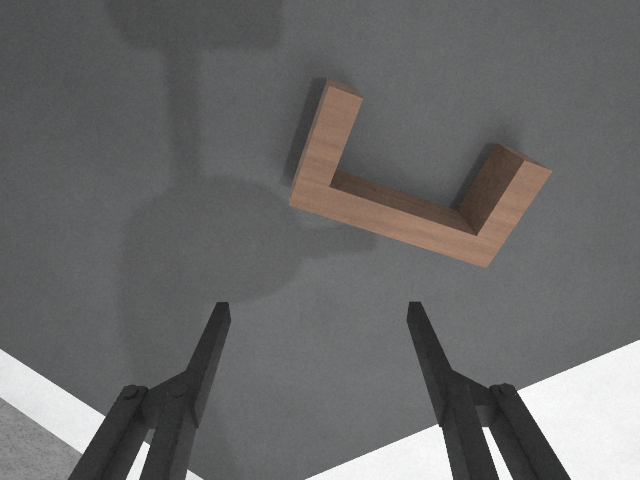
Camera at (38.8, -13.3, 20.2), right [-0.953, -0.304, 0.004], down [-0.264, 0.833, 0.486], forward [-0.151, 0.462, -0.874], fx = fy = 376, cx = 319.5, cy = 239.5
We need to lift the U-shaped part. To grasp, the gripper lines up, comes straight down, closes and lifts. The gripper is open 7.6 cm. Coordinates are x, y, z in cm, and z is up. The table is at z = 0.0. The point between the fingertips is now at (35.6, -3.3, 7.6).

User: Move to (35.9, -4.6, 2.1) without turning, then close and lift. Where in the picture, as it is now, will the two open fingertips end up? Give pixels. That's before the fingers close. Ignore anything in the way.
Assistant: (250, 226) and (390, 226)

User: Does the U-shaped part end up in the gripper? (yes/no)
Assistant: no
